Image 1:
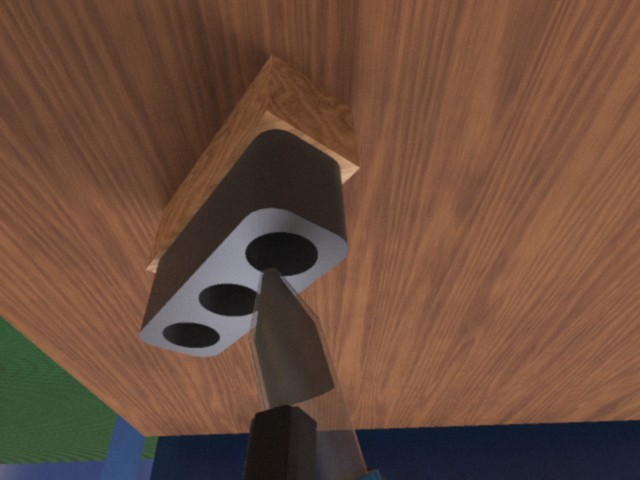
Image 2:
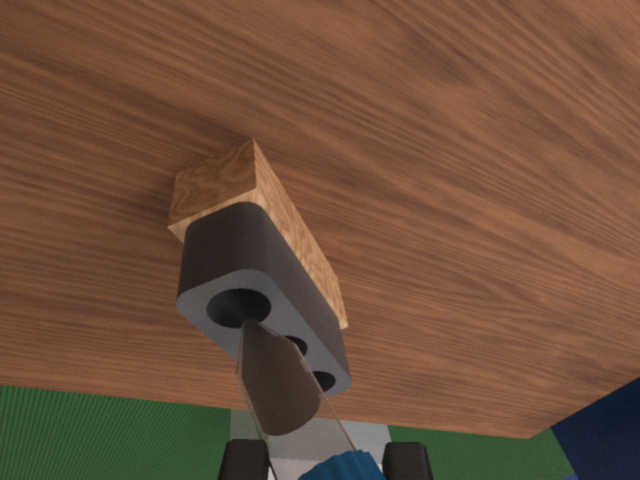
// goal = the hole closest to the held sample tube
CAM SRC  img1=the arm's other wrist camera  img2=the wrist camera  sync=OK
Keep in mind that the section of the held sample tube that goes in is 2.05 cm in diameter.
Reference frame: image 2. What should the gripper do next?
Swing the held sample tube's rear end 17 deg left and 10 deg farther from the camera, pivoting on its leading end. Move the held sample tube 3.2 mm left and 5.9 mm closer to the camera. Then slide it straight in.
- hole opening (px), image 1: x=281, y=255
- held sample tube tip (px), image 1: x=268, y=271
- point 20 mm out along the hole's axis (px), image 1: x=279, y=316
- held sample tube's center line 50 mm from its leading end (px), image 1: x=317, y=452
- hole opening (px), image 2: x=239, y=309
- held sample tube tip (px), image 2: x=249, y=324
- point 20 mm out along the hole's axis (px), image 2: x=239, y=363
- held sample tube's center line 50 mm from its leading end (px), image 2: x=312, y=457
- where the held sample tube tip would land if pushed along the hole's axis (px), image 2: x=249, y=319
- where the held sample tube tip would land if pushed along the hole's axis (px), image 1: x=269, y=266
